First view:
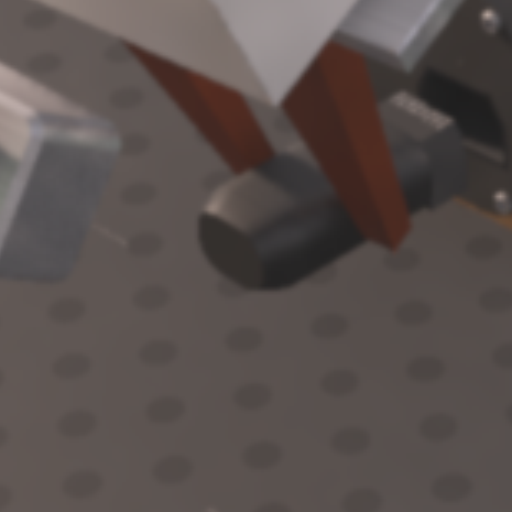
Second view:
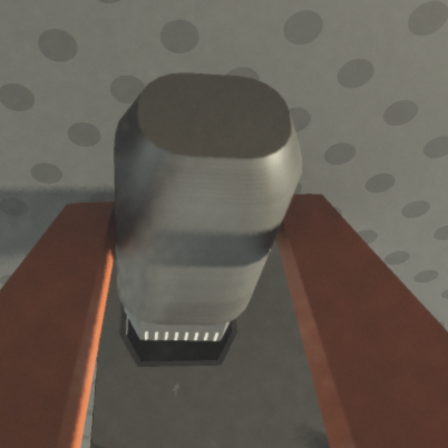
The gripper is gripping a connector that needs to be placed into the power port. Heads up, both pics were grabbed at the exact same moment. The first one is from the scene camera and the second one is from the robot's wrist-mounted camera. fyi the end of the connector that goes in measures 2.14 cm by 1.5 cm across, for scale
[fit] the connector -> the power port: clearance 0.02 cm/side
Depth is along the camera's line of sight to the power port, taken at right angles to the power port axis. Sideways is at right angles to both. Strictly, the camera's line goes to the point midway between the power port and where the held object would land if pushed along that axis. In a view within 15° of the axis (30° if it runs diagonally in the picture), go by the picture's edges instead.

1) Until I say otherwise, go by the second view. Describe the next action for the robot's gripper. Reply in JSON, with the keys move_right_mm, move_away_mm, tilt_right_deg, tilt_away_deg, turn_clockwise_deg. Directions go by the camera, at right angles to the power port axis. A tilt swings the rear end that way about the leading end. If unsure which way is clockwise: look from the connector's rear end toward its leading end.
{"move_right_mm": -0.1, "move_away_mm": 0.0, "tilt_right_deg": -4, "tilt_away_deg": 4, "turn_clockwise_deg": 0}
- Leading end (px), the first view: (429, 136)
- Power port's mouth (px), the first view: (460, 114)
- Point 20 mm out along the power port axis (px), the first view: (393, 164)
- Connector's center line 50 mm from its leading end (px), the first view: (237, 246)
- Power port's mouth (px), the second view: (179, 326)
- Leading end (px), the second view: (179, 304)
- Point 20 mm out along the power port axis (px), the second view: (179, 274)
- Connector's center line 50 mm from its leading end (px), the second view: (213, 125)
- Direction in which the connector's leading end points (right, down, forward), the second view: [-0.10, 0.57, 0.81]
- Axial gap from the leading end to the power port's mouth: 9.1 mm
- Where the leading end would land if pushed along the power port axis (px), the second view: (179, 326)
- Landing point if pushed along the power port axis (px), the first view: (460, 113)
